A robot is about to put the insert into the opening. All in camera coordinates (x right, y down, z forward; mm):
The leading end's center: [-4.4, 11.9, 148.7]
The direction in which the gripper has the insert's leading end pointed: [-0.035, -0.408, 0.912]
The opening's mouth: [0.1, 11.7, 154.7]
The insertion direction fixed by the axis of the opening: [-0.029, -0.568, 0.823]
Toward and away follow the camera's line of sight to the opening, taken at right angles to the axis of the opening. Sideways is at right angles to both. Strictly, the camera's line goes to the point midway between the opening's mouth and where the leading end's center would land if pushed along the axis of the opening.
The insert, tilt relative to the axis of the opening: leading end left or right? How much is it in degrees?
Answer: 0.5 degrees left

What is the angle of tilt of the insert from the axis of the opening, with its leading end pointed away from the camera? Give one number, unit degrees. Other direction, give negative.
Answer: 10.5

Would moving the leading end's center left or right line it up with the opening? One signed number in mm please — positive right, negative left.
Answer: 4.6

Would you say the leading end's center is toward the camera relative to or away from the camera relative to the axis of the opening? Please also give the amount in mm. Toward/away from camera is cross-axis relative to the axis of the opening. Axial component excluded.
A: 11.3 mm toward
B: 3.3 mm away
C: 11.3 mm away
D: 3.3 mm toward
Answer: D
